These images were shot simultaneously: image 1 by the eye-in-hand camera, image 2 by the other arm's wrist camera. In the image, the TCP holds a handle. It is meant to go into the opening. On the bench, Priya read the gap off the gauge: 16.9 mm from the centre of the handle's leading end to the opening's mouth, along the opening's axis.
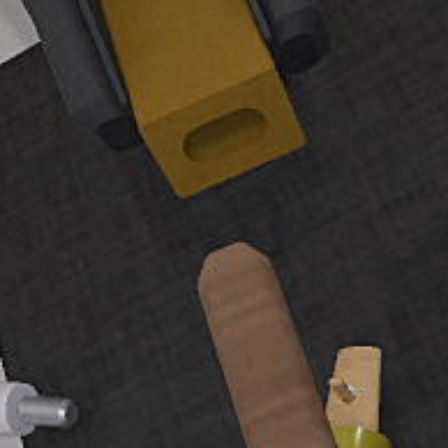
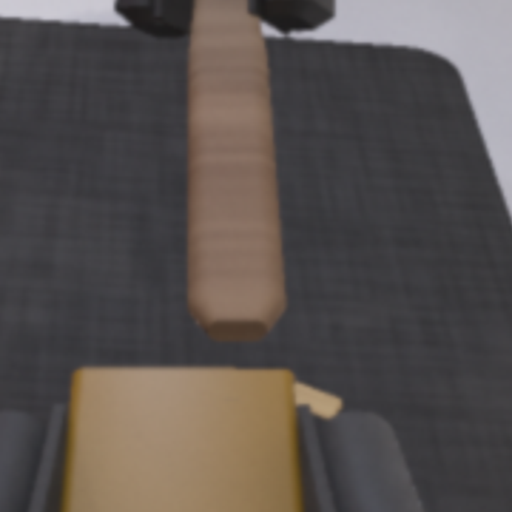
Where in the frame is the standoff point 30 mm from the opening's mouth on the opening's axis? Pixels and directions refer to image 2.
(184, 226)

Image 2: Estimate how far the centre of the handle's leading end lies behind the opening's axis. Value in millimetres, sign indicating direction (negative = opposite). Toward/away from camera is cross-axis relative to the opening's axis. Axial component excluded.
+4

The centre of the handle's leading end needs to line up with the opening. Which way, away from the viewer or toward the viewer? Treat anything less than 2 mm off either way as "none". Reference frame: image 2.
Toward

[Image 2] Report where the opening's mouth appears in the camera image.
(183, 425)

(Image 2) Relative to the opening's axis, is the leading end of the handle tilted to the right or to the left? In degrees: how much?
0°

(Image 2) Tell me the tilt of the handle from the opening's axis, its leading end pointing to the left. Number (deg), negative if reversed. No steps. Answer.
0

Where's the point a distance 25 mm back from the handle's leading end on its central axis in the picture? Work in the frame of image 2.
(232, 186)

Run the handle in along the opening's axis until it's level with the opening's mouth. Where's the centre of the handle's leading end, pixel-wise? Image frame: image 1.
(198, 169)

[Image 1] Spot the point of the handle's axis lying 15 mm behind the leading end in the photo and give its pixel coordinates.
(255, 338)

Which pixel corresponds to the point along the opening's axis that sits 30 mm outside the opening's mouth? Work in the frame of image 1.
(282, 295)

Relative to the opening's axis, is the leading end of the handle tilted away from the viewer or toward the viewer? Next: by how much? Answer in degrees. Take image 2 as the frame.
0°

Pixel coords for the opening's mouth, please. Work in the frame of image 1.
(225, 136)

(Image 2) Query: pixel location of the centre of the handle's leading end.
(237, 330)

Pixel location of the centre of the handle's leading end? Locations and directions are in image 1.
(227, 254)

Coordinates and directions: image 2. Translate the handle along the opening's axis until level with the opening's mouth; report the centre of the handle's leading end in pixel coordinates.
(241, 451)

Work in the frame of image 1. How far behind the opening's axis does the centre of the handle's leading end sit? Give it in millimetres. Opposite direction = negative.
+4

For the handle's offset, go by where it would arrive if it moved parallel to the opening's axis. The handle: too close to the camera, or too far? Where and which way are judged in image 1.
Too far
